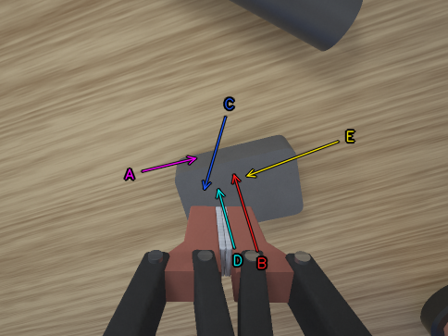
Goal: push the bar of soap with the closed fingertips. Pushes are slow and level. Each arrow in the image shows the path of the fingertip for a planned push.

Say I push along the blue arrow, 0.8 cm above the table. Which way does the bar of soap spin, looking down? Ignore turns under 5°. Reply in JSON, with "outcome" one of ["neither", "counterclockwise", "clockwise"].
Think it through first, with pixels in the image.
The push goes from (225, 116) to (204, 188).
In the image, it goes mostly down.
The center of mass is at (238, 185).
The push's line passes left of the center of mass.
Pushing down, left of the center of mass, turns it counterclockwise.
Answer: {"outcome": "counterclockwise"}
